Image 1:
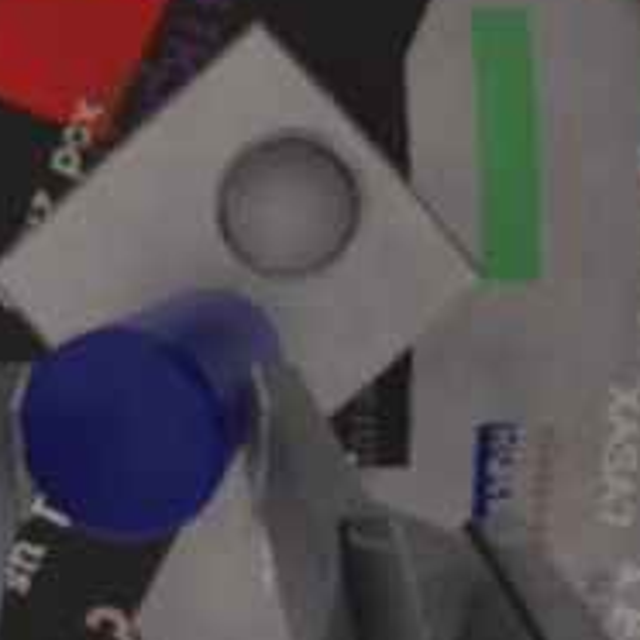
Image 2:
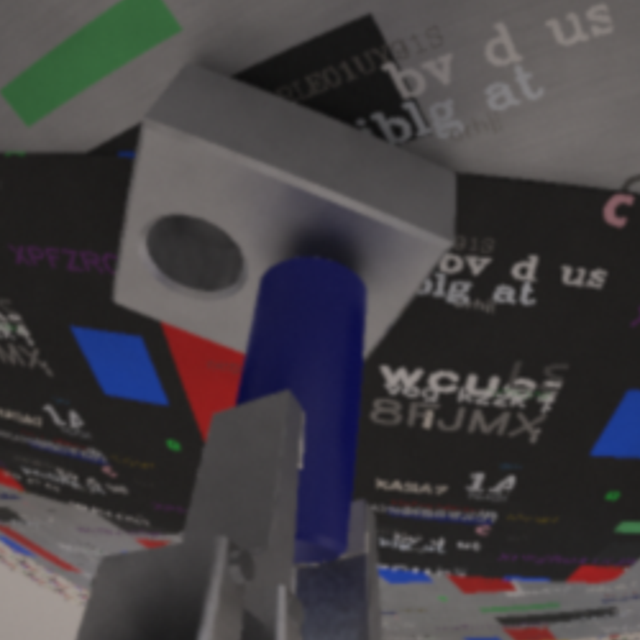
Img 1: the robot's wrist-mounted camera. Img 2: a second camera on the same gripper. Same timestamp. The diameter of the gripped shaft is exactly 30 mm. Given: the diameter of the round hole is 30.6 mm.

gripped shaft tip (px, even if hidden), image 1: (214, 356)
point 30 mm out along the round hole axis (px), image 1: (302, 198)
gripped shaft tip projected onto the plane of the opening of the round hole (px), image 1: (215, 353)
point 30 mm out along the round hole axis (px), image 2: (156, 337)

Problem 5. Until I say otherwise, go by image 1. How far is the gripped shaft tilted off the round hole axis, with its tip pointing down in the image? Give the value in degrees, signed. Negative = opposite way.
-1
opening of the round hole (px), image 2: (191, 259)
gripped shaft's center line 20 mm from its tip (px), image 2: (305, 350)
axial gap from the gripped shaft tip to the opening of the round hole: 5 mm
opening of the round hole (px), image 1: (293, 204)

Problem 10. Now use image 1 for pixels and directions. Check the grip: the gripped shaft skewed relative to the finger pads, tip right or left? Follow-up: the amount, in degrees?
16° right
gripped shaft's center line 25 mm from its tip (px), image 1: (189, 377)

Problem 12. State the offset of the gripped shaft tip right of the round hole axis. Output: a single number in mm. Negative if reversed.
-17

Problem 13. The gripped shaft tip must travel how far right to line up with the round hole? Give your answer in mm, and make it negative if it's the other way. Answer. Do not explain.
17
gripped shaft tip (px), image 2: (313, 288)
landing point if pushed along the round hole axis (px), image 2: (316, 275)

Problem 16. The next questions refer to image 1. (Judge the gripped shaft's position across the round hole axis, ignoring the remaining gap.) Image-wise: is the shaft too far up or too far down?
Too far down

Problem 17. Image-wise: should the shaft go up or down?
Up

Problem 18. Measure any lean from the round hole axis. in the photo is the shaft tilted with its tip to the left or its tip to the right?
right
